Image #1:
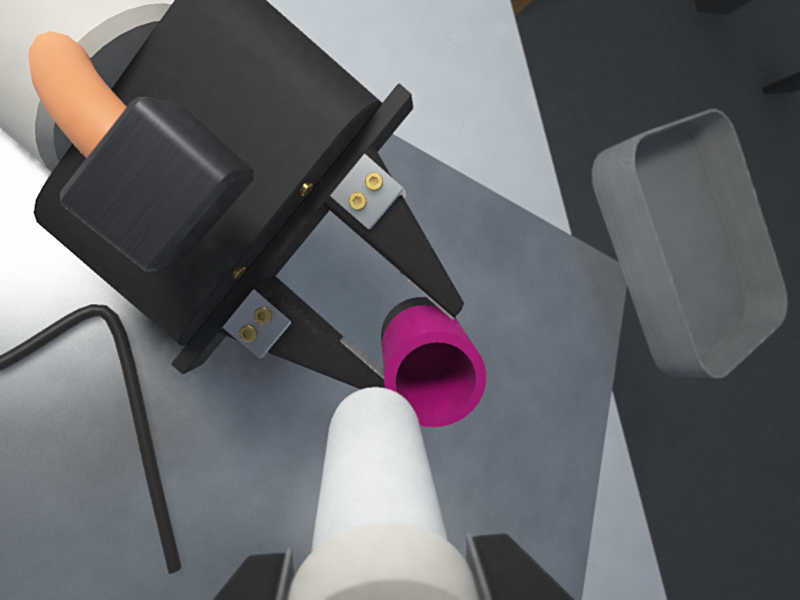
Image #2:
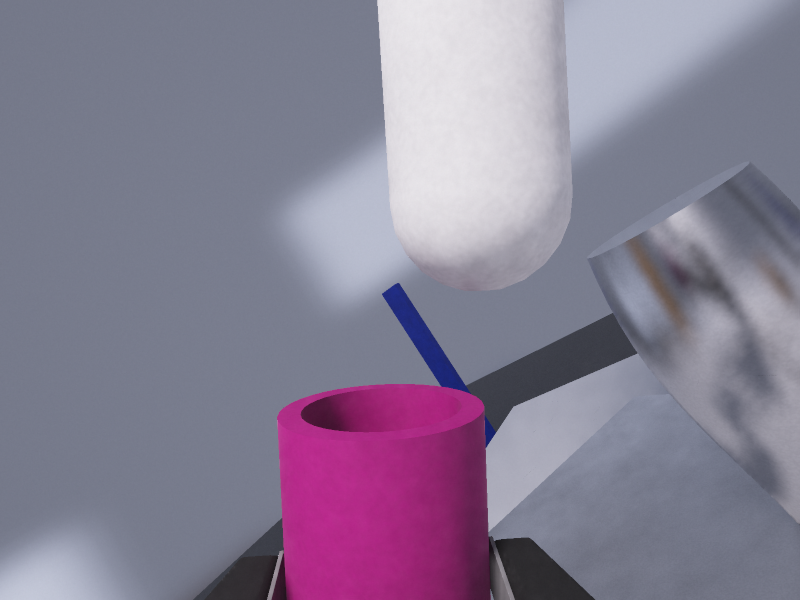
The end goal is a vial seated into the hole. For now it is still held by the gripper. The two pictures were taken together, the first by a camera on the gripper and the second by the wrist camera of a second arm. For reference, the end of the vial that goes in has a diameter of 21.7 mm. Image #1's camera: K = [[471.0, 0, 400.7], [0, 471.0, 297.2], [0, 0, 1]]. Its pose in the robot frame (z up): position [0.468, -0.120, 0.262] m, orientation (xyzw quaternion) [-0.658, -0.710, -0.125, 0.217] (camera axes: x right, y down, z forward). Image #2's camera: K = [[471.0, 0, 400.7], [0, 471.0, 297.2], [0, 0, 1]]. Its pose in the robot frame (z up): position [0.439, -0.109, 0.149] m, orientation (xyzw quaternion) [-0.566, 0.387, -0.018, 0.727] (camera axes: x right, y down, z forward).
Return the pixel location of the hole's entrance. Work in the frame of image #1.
[435, 380]
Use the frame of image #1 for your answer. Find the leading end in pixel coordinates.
[373, 413]
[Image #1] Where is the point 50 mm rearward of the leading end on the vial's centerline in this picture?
[380, 556]
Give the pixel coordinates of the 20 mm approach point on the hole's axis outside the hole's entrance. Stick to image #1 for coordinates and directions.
[446, 411]
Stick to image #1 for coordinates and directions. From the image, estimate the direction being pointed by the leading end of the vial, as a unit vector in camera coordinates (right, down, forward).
[-0.08, -0.21, 0.97]
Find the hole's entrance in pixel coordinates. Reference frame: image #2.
[381, 406]
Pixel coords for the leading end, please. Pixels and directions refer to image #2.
[483, 290]
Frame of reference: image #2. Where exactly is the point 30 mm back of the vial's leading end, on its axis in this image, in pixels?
[469, 42]
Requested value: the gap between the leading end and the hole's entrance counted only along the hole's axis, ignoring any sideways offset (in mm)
17.4 mm
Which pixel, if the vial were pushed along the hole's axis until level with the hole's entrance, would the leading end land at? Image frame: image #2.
[488, 429]
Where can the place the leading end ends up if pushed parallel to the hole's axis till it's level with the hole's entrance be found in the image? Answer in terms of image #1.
[373, 385]
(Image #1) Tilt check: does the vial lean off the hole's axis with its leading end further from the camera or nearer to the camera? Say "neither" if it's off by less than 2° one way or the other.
neither
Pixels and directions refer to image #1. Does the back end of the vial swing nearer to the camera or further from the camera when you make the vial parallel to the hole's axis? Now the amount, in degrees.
further, 1°
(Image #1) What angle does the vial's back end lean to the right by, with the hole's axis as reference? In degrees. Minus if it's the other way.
1
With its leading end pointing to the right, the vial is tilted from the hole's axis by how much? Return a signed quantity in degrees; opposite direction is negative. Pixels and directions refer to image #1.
-1
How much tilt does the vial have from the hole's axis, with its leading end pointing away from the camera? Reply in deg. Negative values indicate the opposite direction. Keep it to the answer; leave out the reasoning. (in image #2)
0
